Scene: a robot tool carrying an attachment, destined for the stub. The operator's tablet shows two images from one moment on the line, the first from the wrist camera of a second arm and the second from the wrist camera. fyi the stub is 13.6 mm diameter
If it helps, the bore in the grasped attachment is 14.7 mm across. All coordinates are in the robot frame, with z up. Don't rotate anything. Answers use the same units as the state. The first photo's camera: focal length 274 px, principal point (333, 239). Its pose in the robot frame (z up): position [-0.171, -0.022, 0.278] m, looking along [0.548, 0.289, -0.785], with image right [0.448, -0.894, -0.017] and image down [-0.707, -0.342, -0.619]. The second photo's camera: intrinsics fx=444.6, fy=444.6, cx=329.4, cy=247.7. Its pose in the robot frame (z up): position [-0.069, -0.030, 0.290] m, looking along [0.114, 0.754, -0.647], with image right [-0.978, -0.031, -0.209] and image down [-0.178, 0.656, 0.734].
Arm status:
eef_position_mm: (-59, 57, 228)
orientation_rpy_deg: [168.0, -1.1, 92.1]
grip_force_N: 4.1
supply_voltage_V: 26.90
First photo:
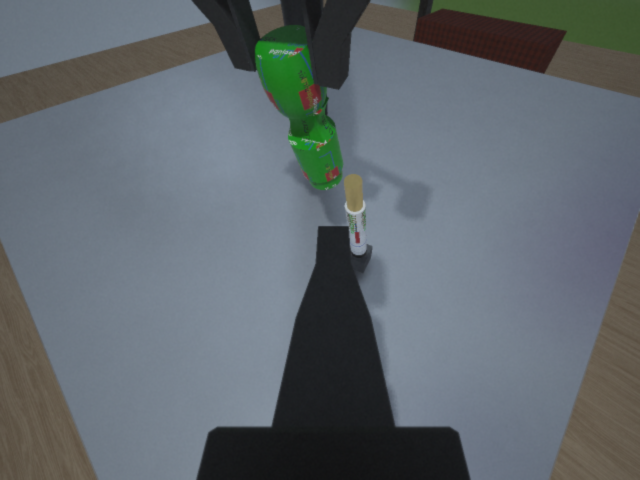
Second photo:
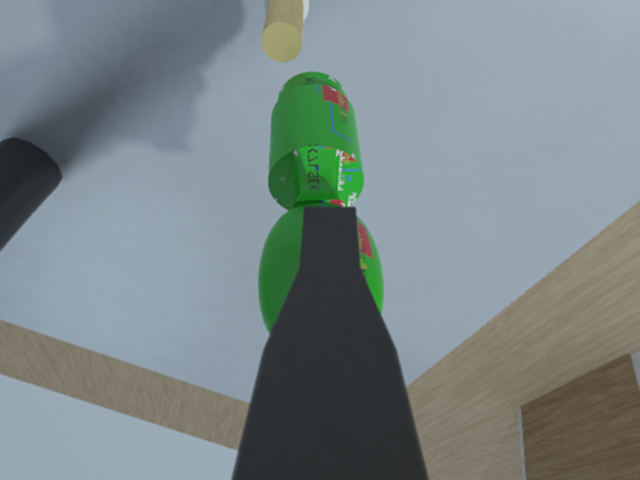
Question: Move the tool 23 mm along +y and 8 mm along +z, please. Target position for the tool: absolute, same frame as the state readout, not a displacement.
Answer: (-59, 80, 236)
